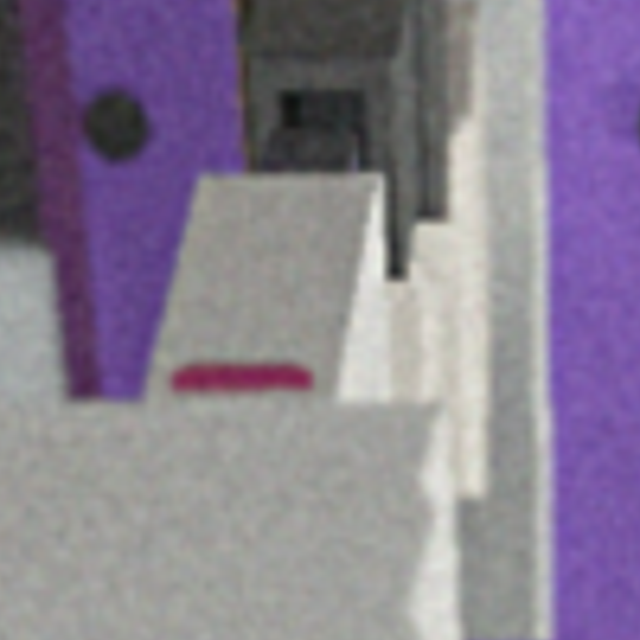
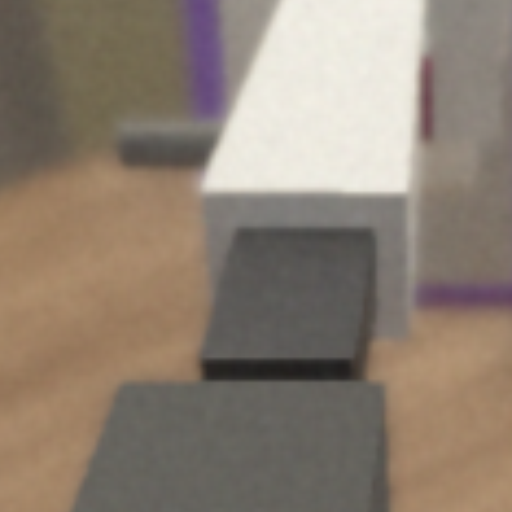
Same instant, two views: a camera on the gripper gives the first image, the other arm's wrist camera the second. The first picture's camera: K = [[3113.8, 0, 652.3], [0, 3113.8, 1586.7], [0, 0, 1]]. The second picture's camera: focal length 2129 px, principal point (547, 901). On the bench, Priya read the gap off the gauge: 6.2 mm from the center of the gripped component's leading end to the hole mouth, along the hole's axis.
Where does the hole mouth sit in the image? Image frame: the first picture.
(325, 169)
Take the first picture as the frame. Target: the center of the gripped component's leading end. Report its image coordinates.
(318, 202)
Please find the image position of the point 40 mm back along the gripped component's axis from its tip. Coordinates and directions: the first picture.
(254, 508)
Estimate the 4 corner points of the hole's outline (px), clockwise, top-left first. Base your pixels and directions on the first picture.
(276, 90), (366, 90), (373, 247), (286, 247)
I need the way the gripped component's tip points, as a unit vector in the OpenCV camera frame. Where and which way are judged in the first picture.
[-0.03, -0.61, 0.79]
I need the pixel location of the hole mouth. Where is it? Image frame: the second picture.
(261, 466)
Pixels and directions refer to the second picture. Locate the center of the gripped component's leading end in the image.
(278, 400)
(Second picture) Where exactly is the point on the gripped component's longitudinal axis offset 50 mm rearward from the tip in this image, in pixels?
(354, 54)
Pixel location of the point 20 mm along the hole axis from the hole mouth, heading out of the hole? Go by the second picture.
(305, 276)
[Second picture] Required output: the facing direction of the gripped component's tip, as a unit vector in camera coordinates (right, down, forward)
[0.01, 0.60, -0.80]
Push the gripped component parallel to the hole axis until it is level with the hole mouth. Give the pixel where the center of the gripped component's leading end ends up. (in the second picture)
(262, 466)
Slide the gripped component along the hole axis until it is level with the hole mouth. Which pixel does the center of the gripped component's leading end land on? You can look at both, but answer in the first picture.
(325, 168)
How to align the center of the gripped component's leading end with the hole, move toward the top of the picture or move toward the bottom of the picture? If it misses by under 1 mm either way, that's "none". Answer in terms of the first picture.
none
